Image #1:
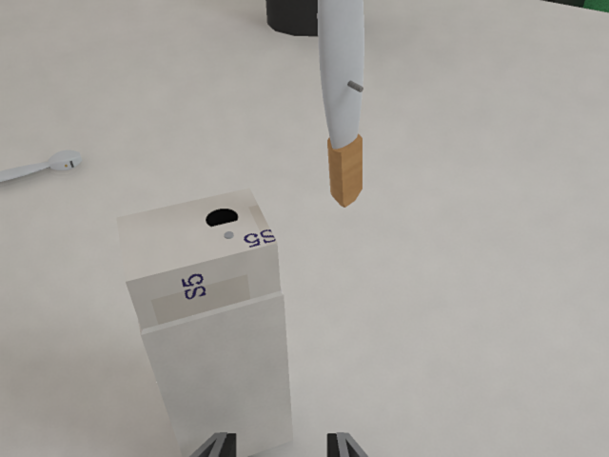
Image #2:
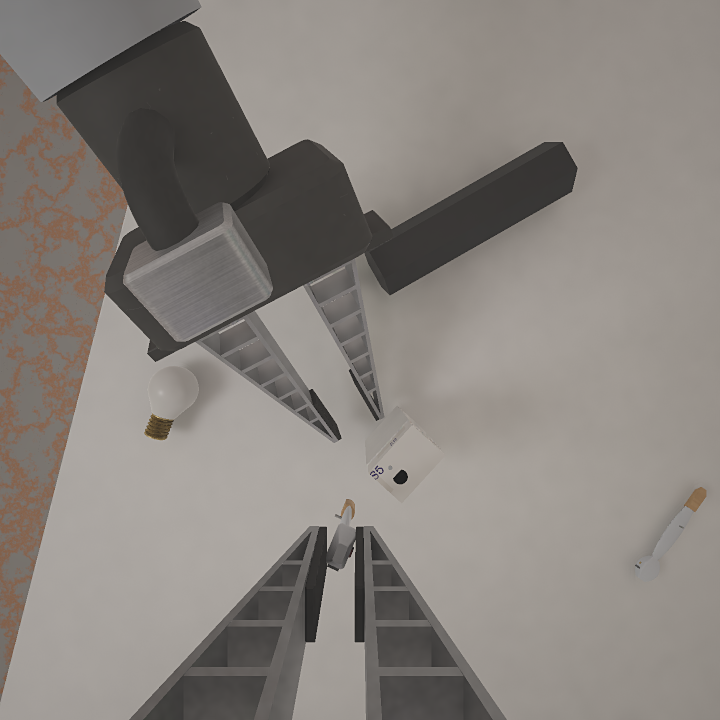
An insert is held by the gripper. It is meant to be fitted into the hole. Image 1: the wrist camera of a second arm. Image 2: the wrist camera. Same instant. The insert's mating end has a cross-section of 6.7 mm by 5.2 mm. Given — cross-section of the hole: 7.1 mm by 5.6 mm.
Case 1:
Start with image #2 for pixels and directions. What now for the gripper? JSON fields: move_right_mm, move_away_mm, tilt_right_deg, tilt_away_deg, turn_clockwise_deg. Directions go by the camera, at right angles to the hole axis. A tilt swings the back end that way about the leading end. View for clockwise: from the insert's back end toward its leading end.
{"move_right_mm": 25.3, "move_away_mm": -8.9, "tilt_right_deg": -1, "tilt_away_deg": 8, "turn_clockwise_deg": 19}
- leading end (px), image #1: (346, 201)
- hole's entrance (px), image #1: (222, 218)
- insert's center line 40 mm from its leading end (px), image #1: (340, 14)
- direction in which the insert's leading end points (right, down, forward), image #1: [0.08, 0.68, 0.73]
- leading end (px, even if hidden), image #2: (347, 505)
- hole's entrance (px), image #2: (400, 476)
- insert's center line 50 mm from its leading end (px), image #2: (343, 534)
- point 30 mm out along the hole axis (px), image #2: (407, 498)
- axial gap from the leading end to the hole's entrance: 4.4 mm
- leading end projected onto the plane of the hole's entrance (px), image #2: (348, 502)
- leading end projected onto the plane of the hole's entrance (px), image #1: (346, 218)
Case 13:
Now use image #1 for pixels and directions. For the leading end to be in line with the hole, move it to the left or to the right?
left
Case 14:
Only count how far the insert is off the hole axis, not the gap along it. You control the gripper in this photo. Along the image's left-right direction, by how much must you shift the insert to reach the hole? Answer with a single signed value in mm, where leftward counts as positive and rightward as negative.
+26.7 mm
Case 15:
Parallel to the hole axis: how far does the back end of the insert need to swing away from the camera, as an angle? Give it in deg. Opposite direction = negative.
+7.3
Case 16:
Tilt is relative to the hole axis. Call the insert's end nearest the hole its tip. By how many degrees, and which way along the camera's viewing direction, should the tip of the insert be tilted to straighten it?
7.3° toward the camera
